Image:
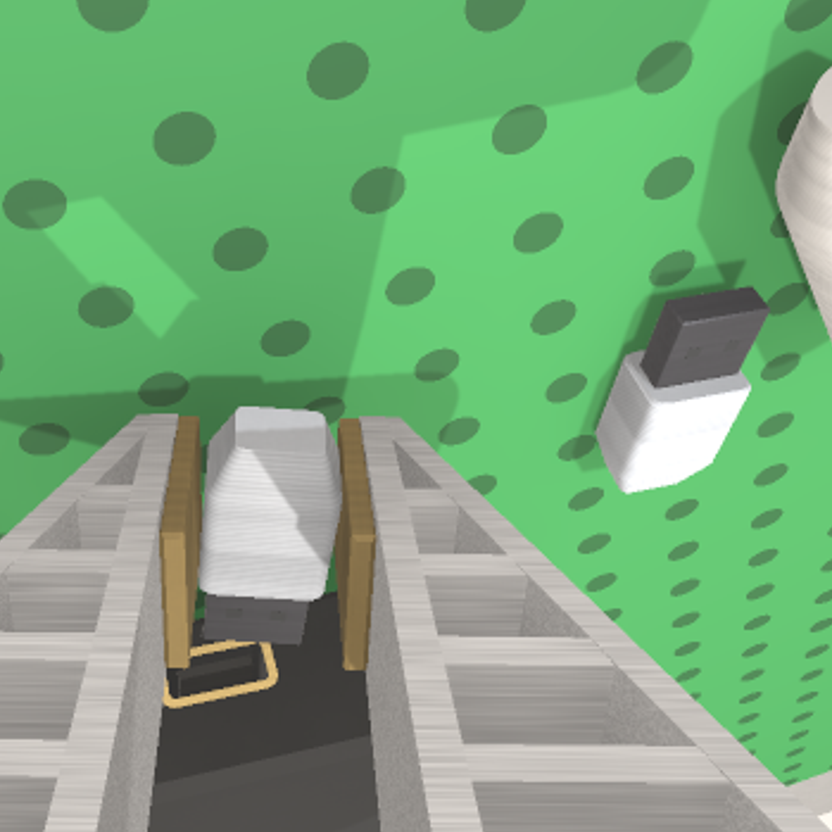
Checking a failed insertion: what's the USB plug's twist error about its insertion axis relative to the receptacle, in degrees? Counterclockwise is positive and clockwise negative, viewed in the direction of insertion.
-14°

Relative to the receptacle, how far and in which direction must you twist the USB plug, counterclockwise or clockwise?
Twist it 14° counterclockwise.

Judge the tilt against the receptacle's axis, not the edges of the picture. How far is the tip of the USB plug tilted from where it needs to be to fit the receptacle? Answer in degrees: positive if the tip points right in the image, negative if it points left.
-4°

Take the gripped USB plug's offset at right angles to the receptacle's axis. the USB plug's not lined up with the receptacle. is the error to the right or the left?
to the right

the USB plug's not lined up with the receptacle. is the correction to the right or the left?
to the left

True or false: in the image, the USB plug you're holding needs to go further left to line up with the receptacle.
True

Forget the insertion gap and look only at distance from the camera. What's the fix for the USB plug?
Move it toward the camera.

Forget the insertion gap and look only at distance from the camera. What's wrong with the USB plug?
Too far from the camera.

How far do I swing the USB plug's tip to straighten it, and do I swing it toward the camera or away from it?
8°, away from the camera
